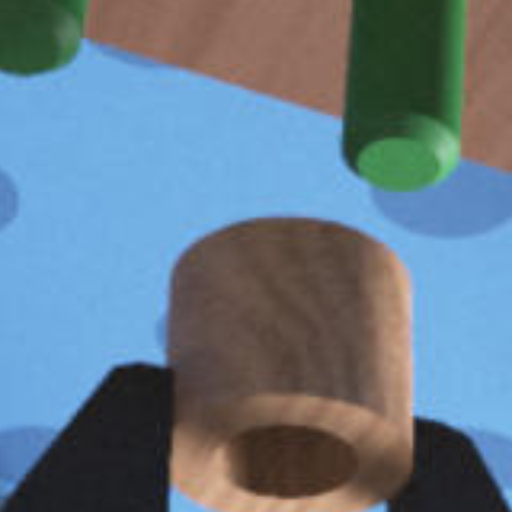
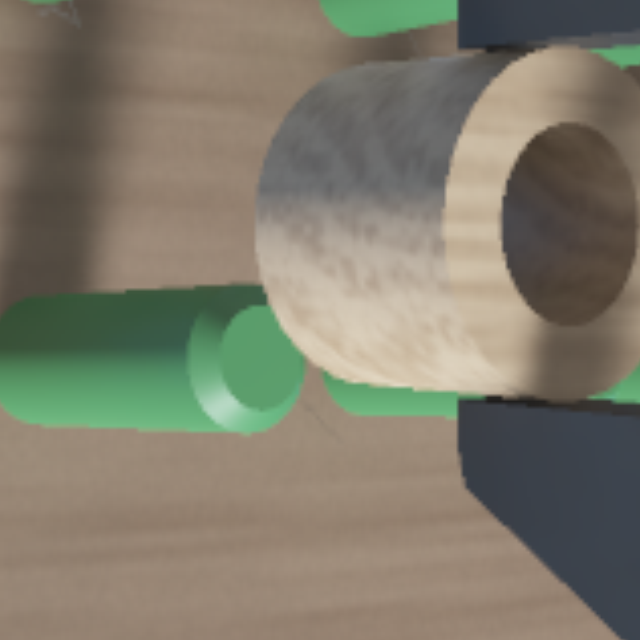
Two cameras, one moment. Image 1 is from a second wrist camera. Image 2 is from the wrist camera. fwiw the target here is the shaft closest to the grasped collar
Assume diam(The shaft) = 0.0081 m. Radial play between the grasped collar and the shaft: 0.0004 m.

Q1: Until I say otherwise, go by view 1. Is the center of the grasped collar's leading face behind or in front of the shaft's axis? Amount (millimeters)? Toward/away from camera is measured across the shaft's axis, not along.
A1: In front, 0.7 mm

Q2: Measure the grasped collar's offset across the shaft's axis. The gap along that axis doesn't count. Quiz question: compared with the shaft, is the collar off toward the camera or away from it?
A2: Toward it

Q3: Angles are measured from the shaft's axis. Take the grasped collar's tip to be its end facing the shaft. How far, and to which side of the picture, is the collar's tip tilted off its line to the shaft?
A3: 3.3° to the left

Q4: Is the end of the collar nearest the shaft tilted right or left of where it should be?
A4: left

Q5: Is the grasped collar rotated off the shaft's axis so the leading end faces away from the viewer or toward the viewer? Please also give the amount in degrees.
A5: Toward, 1.0°
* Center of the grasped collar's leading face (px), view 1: x=290, y=286
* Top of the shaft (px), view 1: x=399, y=165
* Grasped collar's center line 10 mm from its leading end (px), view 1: x=287, y=417
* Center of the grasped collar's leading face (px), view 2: x=376, y=224
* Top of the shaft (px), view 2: x=261, y=358
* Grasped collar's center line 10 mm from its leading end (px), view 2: x=520, y=224
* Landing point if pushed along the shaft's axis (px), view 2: x=238, y=236
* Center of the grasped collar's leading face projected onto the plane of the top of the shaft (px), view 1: x=302, y=151

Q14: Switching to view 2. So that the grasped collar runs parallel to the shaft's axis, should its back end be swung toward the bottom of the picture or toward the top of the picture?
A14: Up

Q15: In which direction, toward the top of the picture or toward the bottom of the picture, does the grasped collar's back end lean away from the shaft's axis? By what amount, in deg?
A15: Down, 3.4°
